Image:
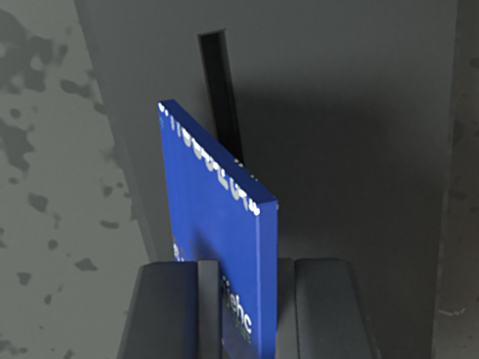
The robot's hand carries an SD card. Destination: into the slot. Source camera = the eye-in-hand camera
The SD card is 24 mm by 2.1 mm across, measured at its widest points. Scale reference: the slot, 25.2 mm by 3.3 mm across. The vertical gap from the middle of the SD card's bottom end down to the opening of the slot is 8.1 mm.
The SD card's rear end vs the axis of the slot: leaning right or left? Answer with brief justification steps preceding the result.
Leading end at (174, 190)
30 mm back along its center line: (260, 305)
If it were straight, that would be at (198, 324)
The difference has a component of 65.0 px right
At about 9.95 px/mm, that's 65.0 / 9.95 = 6.5 mm
Its rear end leans asin(6.5 / 30) = 13° that way, so its leading end points left
Final answer: Right
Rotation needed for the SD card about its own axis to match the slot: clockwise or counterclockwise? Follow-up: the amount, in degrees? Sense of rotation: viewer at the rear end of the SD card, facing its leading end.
Counterclockwise, 7°
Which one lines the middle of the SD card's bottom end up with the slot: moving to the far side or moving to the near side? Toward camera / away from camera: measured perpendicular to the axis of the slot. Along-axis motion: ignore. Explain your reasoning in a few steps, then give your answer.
Leading end at (174, 190), slot at (228, 128)
Gap along the axis ≈ 8.1 mm
Pushed straight in, it lands at (170, 165)
Its miss has a component of 20.3 px to the far side
Scale that way ≈ 6.75 px/mm
Offset = 20.3 / 6.75 = 3.0 mm
Final answer: Near side
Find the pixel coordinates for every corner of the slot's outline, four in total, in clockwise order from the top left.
(199, 36), (224, 31), (251, 205), (230, 209)
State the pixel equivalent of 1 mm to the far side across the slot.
6.9
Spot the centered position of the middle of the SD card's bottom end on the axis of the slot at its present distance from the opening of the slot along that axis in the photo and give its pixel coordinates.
(236, 151)
